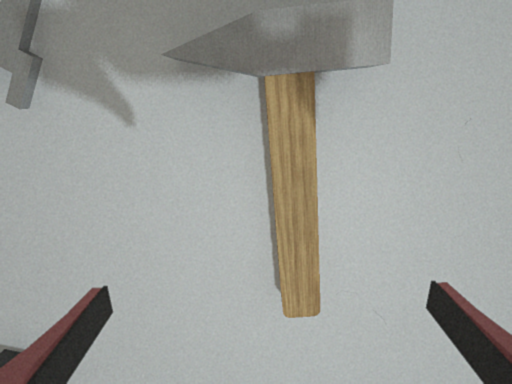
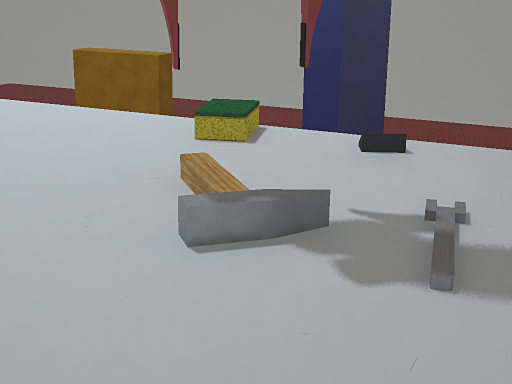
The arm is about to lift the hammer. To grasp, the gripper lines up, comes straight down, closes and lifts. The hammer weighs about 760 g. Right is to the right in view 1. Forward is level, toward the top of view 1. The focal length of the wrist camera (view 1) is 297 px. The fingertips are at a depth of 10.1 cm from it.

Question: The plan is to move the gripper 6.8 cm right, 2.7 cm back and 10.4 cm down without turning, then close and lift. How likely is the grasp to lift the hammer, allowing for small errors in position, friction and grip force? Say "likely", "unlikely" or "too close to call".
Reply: unlikely

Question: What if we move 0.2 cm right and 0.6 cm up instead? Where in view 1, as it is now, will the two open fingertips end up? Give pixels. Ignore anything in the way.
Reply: [109, 311] and [446, 307]

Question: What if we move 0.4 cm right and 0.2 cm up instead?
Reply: [119, 302] and [442, 298]

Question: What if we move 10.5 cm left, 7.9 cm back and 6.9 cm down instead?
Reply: [19, 327] and [183, 325]
